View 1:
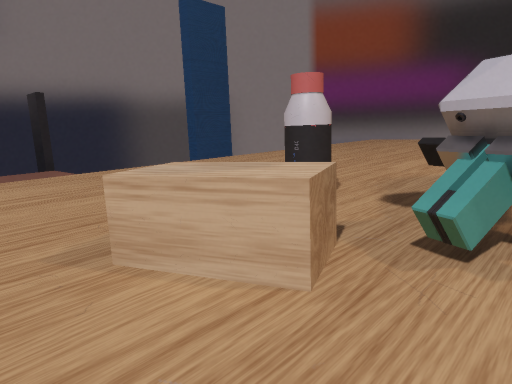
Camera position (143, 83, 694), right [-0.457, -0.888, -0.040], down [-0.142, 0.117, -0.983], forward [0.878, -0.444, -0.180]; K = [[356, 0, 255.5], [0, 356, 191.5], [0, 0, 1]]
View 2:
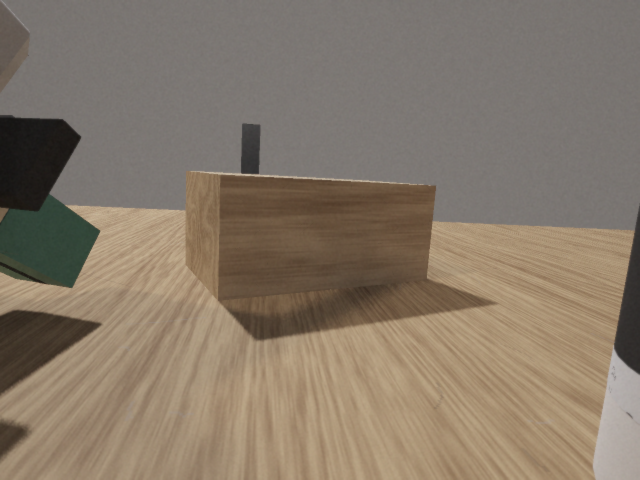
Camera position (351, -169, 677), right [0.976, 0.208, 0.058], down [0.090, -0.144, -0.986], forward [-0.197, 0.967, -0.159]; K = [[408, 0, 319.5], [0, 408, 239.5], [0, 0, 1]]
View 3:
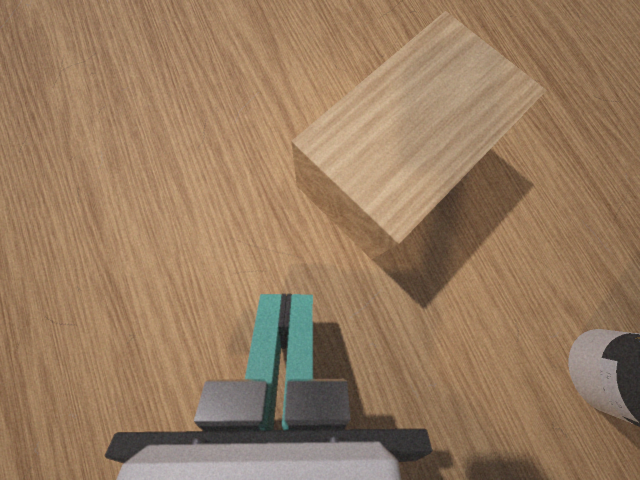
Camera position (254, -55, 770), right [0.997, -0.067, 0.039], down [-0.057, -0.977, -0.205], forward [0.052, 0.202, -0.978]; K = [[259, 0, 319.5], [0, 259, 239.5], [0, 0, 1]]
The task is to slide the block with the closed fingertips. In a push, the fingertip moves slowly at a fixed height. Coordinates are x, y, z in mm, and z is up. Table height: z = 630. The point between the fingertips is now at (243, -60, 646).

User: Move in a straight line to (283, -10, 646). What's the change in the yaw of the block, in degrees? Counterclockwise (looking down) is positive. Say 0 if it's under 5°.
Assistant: 0

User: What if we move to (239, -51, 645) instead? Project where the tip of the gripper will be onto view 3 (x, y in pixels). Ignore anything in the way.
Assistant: (277, 286)
